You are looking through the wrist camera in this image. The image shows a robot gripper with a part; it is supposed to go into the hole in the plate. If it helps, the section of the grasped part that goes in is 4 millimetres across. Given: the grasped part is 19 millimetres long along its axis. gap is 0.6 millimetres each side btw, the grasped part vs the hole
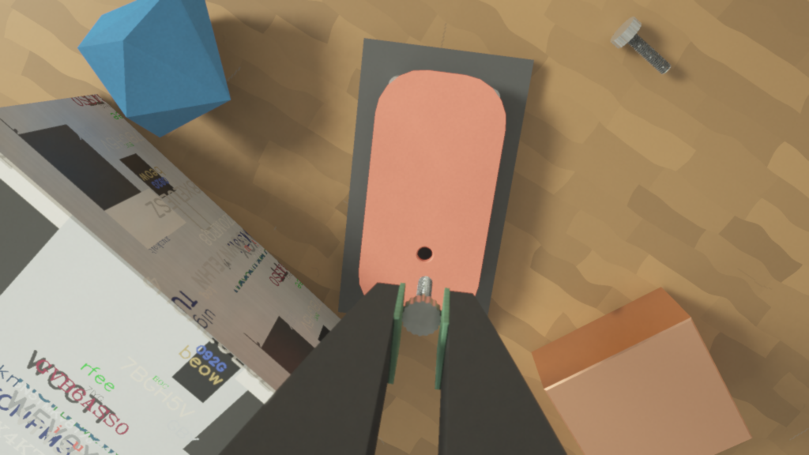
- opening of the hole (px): (425, 254)
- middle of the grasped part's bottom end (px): (425, 282)
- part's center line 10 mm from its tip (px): (423, 299)
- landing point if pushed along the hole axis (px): (425, 239)
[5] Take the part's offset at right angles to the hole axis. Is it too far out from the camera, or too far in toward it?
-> Too far in toward the camera, 5.2 mm.
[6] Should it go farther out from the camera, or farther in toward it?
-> Farther out from the camera, 5.2 mm.
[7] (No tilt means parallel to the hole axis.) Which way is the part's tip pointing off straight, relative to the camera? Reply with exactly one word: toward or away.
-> toward
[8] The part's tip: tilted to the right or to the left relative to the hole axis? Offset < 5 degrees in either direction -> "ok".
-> ok
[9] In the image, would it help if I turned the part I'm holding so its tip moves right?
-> No
